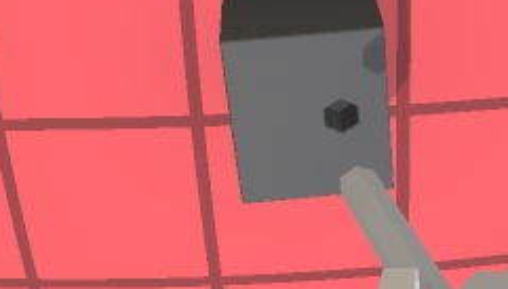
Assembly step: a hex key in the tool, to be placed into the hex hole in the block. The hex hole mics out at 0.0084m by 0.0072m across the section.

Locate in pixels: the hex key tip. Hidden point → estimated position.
(356, 181)
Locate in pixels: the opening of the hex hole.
(341, 116)
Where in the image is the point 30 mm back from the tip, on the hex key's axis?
(415, 275)
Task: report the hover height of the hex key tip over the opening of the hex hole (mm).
27.3 mm
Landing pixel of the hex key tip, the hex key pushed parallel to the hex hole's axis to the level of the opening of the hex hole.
(343, 111)
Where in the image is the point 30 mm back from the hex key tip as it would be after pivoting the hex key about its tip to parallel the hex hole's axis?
(376, 280)
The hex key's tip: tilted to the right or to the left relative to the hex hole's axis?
Left
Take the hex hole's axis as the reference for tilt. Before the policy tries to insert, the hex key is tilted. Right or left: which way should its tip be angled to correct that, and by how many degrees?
Right, 13 degrees
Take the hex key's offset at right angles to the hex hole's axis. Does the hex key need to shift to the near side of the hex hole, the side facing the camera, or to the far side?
far
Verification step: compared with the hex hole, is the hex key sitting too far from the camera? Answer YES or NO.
NO
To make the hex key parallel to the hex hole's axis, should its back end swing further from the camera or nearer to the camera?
Nearer
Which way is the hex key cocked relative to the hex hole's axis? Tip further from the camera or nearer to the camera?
Nearer
